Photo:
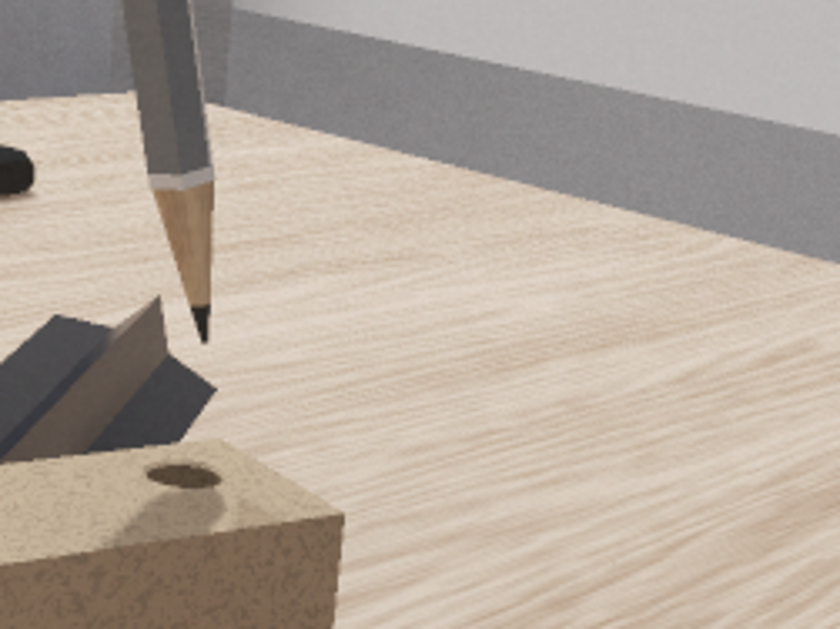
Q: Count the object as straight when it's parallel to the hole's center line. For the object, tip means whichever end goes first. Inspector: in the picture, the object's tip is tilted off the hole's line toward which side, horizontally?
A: Right

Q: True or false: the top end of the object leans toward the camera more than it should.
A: True

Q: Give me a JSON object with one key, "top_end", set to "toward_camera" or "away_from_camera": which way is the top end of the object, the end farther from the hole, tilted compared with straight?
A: {"top_end": "toward_camera"}

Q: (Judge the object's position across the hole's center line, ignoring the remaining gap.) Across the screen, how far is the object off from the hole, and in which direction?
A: 1 mm to the right

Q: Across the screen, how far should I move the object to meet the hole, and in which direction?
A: 1 mm to the left

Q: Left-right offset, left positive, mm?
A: -1 mm
